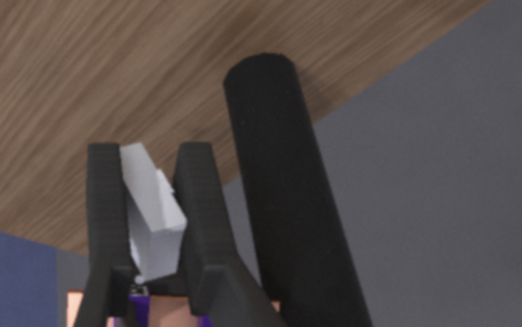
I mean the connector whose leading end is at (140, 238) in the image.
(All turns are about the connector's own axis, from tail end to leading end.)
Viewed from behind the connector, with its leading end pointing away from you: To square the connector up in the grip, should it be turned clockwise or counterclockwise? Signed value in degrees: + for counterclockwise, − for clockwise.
-17
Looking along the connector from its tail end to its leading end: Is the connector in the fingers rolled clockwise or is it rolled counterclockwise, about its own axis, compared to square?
counterclockwise
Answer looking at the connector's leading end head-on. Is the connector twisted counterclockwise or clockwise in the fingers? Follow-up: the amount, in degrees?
clockwise, 17°
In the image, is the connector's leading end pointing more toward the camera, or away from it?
away
